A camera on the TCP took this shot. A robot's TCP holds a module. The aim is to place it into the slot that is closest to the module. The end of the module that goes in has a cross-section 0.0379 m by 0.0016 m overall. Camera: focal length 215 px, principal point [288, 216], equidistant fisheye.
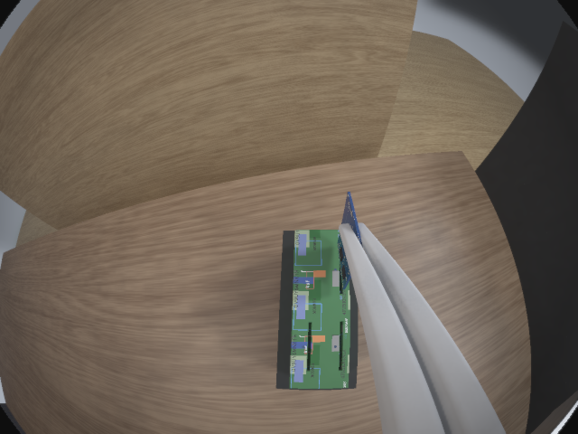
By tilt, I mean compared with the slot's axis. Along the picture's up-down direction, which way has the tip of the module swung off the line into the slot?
Downward
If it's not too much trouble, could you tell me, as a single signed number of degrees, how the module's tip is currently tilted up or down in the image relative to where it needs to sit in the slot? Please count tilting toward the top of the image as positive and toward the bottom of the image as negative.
-10.2°
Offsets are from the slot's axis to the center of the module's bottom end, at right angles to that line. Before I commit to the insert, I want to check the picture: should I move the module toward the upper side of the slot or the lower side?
Move it toward the lower side in the picture.
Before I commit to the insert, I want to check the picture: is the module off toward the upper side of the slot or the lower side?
It's off toward the upper side in the picture.
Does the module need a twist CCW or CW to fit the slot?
It needs a 3.4° twist CW.
